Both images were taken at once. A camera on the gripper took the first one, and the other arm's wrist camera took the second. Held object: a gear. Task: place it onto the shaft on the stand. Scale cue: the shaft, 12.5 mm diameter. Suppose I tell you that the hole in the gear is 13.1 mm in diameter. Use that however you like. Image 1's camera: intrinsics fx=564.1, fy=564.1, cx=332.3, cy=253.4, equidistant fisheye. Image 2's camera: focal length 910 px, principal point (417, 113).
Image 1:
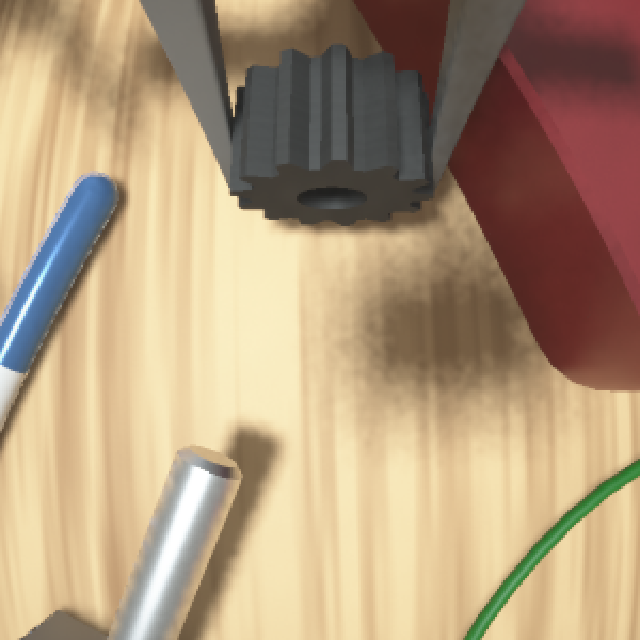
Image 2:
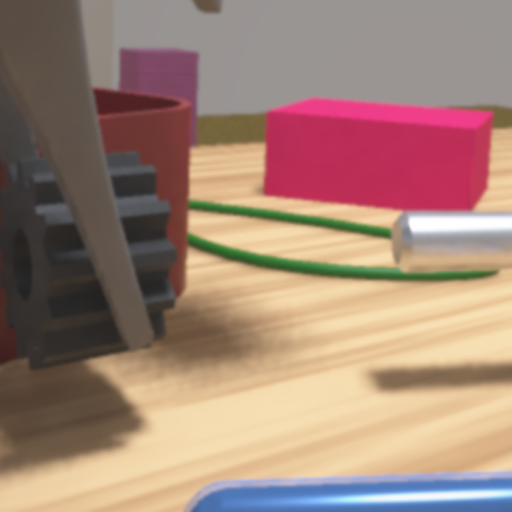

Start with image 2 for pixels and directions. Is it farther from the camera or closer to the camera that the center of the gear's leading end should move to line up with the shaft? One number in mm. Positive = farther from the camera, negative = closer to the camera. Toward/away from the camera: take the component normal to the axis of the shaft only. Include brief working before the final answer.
Image 2: leading end at (138, 248), shaft at (396, 242)
Image 1: leading end at (331, 198), shaft at (213, 455)
Let g be the gap along the axis, d the offset away from image 2's camera, and s the offset downward in image 2
s ≈ 0.5 mm
In image 2 it looks 50.2 mm out along the axis: 0.97 g + 0.26 d = 50.2
In image 1 it looks 2.3 mm across the axis (right is positive): 0.99 d - 0.13 s = 2.3
Solving: g = 51.1 mm, d = 2.4 mm
Answer: -2.4
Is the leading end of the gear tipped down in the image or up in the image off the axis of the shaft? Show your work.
Leading end at (138, 248)
20 mm back along its center line: (30, 263)
If it were straight, that would be at (27, 250)
The difference has a component of 12.4 px down in the image
At about 5.48 px/mm, that's 12.4 / 5.48 = 2.3 mm
Its tail end leans asin(2.3 / 20) = 7° that way, so its leading end points up in the image
Answer: up
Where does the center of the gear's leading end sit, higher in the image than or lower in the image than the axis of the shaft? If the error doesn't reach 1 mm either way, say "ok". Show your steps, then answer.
Leading end at (138, 248), shaft at (396, 242)
Gap along the axis ≈ 51.3 mm
Pushed straight on, it lands at (393, 244)
Its miss has a component of 2.2 px down in the image
Scale that way ≈ 4.83 px/mm
Offset = 2.2 / 4.83 = 0.5 mm
Answer: ok
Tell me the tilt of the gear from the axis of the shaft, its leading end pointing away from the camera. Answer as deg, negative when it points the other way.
+21
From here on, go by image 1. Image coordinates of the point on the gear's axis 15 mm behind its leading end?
(331, 125)
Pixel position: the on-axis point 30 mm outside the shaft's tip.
(276, 300)
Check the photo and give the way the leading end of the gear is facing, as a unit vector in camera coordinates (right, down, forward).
[0.00, 0.98, -0.22]
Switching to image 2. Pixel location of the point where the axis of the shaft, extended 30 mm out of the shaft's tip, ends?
(250, 244)
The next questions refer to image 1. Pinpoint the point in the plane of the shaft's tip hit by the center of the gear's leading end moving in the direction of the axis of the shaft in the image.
(225, 459)
